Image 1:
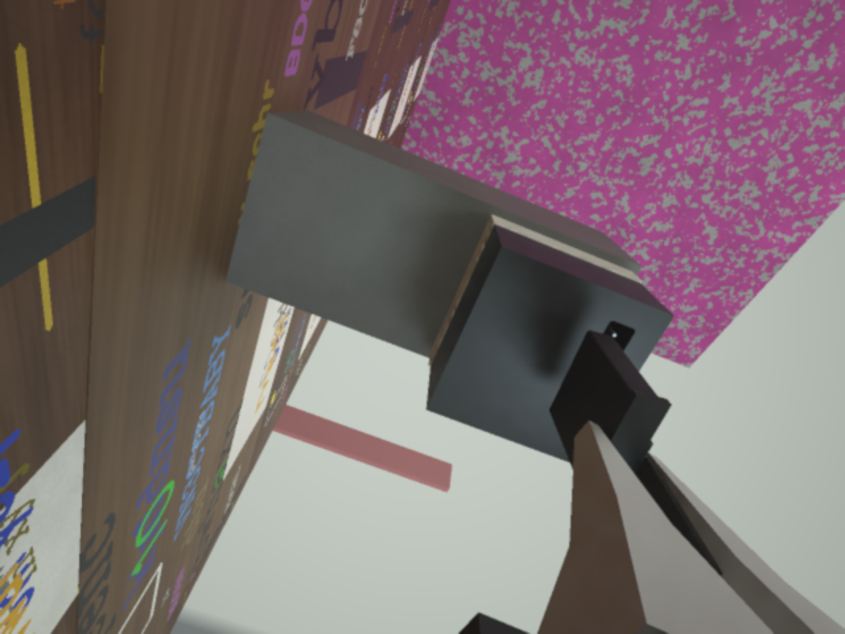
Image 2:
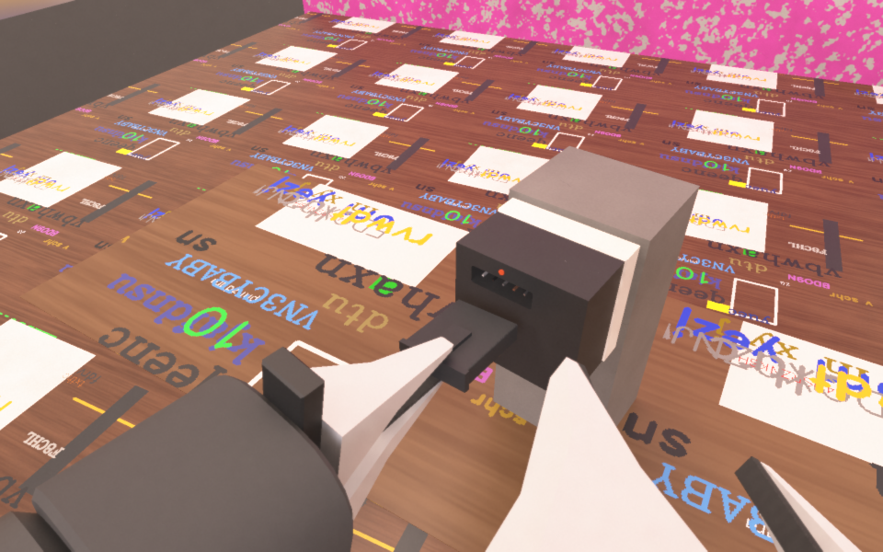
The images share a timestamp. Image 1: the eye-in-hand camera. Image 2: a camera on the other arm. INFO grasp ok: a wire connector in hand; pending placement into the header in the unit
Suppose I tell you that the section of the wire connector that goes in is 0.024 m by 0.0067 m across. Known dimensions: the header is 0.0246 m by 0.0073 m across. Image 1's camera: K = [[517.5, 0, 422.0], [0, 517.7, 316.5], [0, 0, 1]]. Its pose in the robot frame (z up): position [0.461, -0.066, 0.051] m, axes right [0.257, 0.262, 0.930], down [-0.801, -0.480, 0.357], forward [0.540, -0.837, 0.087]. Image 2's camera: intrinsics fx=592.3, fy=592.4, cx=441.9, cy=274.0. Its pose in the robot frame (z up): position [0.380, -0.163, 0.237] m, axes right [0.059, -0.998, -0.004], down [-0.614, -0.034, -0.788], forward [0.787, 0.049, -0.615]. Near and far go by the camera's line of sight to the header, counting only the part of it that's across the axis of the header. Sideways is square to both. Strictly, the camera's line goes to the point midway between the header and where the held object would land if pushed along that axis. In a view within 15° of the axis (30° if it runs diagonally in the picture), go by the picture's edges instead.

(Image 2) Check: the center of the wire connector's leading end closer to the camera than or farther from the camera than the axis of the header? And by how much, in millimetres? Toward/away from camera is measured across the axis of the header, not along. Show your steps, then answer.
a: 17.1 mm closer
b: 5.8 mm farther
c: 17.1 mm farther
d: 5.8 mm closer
Image 2: leading end at x=487, y=319, header at x=500, y=287
Image 1: leading end at x=579, y=374, header at x=600, y=364
Let g be the gap along the axis, d the offset away from image 2's camera, and s the offset downward in image 2
s ≈ 4.9 mm
In image 2 it looks 10.5 mm out along the axis: 0.75 g + 0.66 d - 0.01 s = 10.5
In image 1 it looks 0.1 mm out along the axis: 0.52 g - 0.85 d + 0.08 s = 0.1
Solving: g = 8.9 mm, d = 5.8 mm
So: b

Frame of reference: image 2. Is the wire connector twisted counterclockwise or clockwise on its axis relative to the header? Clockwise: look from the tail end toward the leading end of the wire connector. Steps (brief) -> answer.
Across its leading end, its midline runs from x=458, y=306 to x=517, y=332
Matched to the header, that would run from x=458, y=304 to x=517, y=334
So it's rolled about 4° counterclockwise
So: Counterclockwise

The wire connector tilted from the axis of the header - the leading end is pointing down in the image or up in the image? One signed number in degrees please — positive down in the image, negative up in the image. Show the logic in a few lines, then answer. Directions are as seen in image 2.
Leading end at x=487, y=319
10 mm back along its center line: x=469, y=333
If it were straight, that would be at x=469, y=335
The difference has a component of 1.1 px up in the image
At about 3.1 px/mm, that's 1.1 / 3.1 = 0.4 mm
Its tail end leans asin(0.4 / 10) = 2° that way, so its leading end points down in the image
So: 2

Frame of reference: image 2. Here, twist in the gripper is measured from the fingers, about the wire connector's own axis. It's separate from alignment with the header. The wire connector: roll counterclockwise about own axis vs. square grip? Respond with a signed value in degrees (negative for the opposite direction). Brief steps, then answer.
Across its leading end, its midline runs from x=458, y=306 to x=517, y=332
Square in the fingers, that would run from x=459, y=300 to x=516, y=338
So it's rolled about 14° counterclockwise
So: 14

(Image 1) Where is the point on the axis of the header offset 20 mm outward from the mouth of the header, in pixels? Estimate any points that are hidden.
x=622, y=405

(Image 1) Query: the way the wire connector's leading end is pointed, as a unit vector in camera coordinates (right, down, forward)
[0.00, -0.41, 0.91]

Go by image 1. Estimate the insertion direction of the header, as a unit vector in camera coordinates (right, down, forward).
[0.06, -0.38, 0.92]

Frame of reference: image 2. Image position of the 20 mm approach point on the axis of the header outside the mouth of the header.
x=465, y=318

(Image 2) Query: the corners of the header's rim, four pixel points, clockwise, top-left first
x=471, y=264, x=532, y=293, x=530, y=310, x=471, y=281

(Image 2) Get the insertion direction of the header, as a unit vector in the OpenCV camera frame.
[0.62, -0.48, 0.62]

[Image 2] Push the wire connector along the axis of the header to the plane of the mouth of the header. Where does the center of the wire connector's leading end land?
x=502, y=305

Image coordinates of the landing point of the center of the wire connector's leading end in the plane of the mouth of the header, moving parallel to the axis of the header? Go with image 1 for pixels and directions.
x=572, y=358
